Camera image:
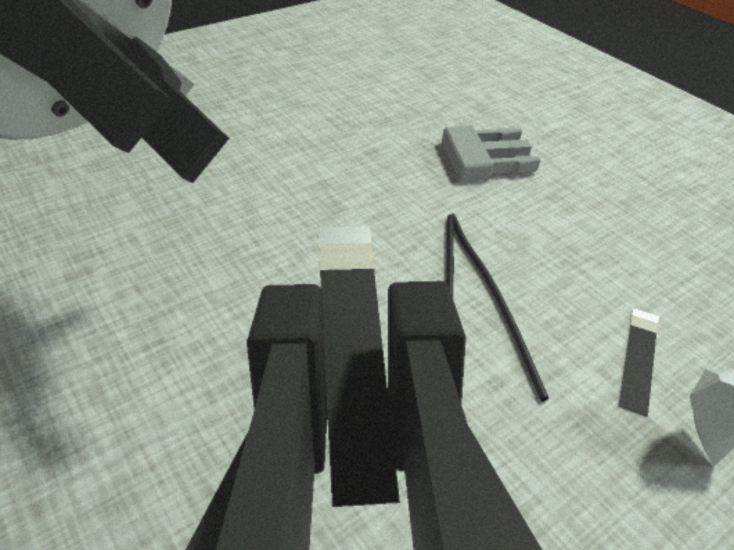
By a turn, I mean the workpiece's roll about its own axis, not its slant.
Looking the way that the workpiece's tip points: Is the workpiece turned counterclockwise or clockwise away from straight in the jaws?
Clockwise
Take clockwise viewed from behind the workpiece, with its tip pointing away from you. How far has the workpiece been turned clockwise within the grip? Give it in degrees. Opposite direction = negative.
4
